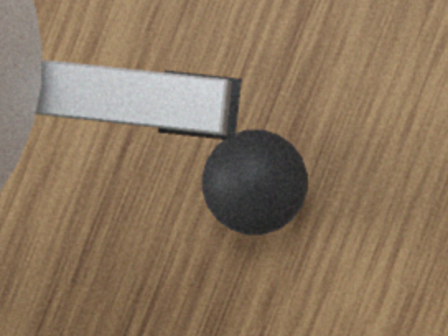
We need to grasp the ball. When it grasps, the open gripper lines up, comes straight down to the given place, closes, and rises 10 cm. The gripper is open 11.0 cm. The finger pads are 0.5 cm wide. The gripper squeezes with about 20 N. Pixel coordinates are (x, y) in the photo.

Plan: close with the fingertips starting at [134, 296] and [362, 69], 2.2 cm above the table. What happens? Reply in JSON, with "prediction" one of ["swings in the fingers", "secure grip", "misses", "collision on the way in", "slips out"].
{"prediction": "secure grip"}
